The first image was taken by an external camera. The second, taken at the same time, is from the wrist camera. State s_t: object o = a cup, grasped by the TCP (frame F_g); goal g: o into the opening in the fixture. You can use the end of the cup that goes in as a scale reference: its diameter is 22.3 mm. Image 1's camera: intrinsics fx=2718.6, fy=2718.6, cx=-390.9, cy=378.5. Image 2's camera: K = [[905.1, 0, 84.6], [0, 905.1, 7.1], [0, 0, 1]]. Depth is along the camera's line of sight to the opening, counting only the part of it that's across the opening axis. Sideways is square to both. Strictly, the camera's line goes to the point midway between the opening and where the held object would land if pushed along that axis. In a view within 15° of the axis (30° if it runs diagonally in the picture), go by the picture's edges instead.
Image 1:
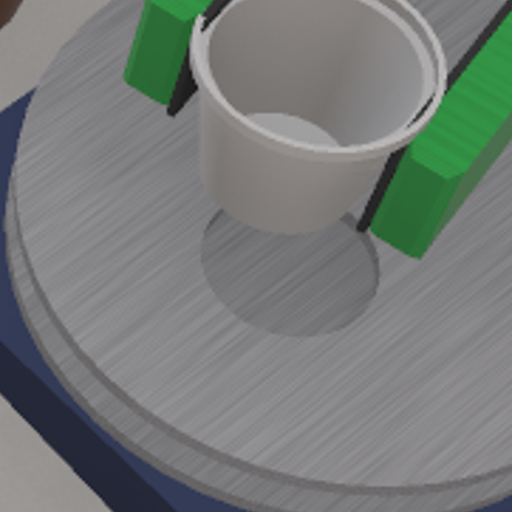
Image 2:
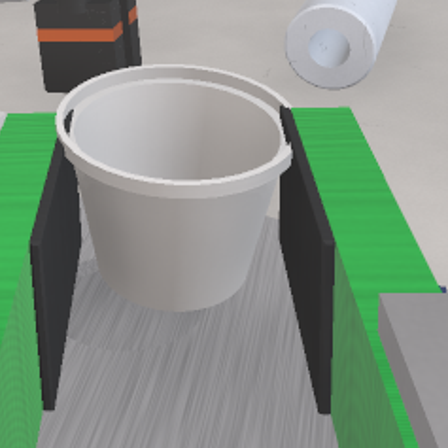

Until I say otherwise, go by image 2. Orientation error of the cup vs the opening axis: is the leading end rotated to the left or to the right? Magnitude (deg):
Left, 2 deg
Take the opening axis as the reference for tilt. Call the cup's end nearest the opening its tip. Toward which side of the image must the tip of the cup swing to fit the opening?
Right
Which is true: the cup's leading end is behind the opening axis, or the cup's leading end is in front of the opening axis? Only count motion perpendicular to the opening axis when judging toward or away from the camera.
In front
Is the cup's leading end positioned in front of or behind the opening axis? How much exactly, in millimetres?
In front, 5.0 mm
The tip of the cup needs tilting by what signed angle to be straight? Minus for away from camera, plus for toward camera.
+5°
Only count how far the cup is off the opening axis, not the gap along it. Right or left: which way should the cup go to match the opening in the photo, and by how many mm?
Left, 7.3 mm
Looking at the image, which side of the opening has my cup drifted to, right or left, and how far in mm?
Right, 7.3 mm
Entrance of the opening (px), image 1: [290, 261]
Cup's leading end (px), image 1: [278, 172]
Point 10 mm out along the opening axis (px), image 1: [305, 222]
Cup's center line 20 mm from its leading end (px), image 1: [311, 77]
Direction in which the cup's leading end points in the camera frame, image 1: [-0.02, 0.58, 0.82]
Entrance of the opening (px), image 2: [125, 298]
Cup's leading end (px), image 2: [171, 260]
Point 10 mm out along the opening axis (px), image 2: [123, 243]
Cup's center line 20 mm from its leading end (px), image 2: [175, 144]
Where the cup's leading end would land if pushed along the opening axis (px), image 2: [172, 318]
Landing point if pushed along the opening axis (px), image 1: [263, 212]
